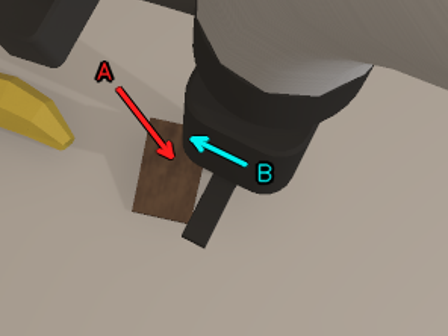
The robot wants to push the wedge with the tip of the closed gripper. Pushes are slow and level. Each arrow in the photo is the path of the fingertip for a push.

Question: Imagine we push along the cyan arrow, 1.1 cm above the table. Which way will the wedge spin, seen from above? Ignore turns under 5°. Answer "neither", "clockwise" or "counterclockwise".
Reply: counterclockwise
